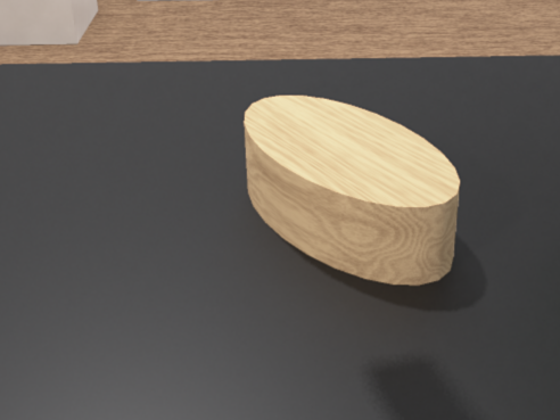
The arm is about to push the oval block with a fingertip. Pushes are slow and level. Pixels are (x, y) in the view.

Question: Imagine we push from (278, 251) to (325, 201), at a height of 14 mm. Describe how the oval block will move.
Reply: It slides along with almost no turn.
